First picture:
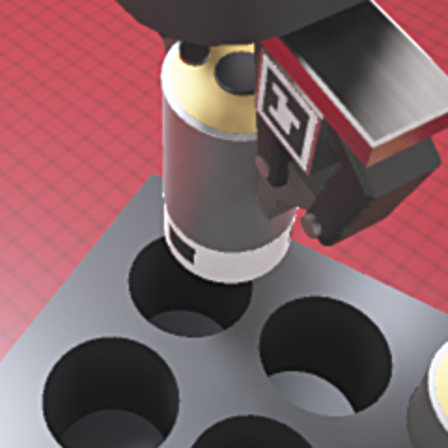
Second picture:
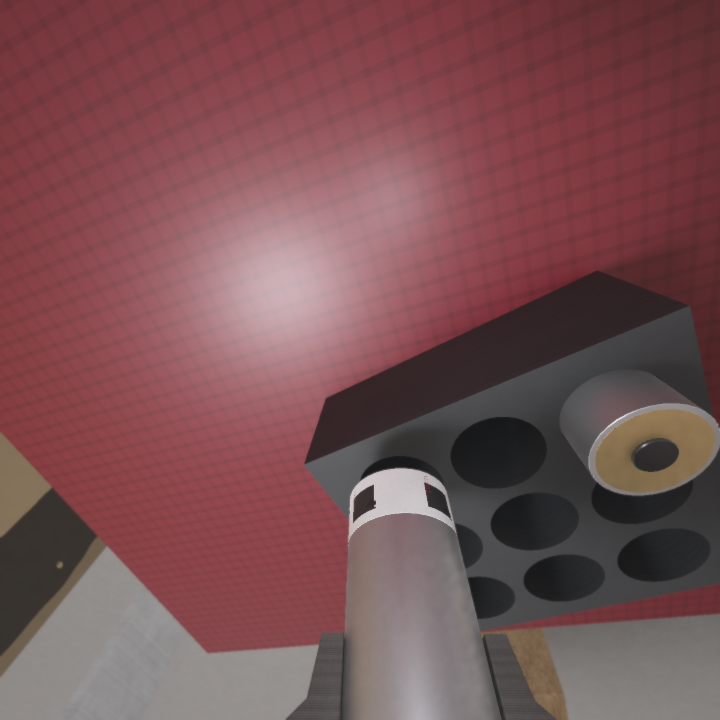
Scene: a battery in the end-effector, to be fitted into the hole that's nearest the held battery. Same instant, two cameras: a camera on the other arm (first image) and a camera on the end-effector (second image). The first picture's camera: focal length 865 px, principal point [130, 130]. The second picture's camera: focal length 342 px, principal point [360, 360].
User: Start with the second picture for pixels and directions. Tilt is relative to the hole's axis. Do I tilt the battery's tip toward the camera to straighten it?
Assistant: No.
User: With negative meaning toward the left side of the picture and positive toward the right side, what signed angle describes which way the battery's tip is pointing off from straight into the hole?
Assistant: -4°
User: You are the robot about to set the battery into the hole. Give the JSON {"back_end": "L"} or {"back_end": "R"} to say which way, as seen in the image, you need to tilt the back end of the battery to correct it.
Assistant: {"back_end": "L"}
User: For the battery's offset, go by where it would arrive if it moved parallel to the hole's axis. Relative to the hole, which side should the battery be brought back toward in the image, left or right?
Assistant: Right
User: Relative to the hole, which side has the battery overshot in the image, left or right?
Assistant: Left
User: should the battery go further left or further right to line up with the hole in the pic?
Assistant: further right
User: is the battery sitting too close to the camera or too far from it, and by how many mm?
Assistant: too close to the camera, 11.3 mm
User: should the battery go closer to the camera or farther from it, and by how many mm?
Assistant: farther from the camera, 11.3 mm
